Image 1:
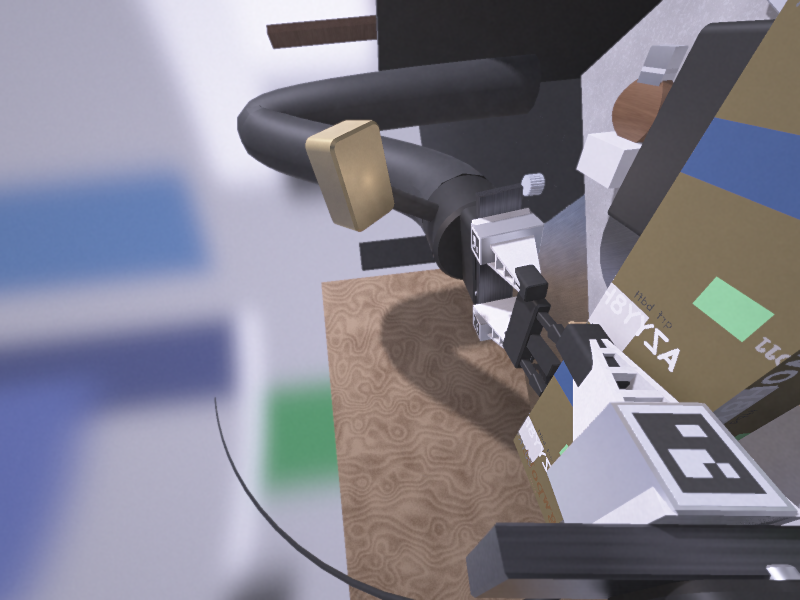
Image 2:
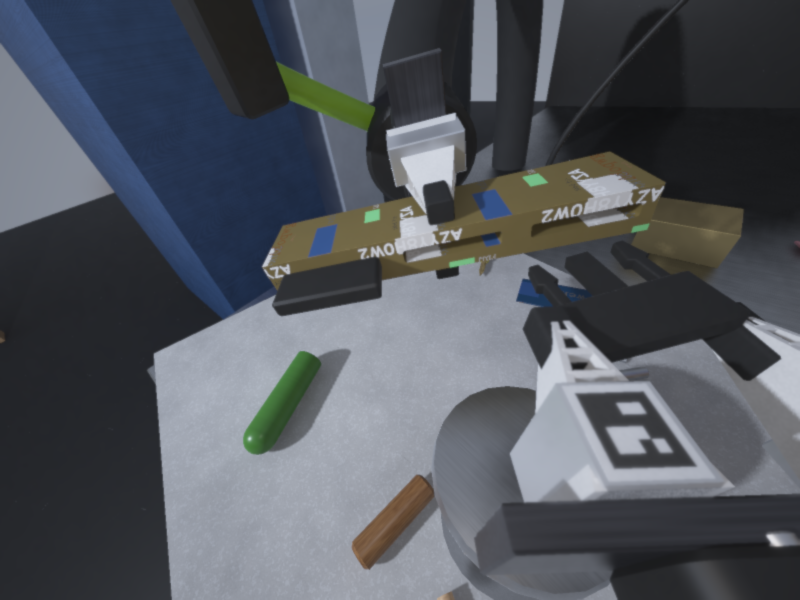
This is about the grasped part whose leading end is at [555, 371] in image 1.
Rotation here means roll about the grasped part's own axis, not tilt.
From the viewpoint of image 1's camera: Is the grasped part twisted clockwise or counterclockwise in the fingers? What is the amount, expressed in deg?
clockwise, 13°
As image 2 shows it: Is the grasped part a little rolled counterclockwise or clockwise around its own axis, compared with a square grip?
counterclockwise
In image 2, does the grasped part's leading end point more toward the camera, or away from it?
away
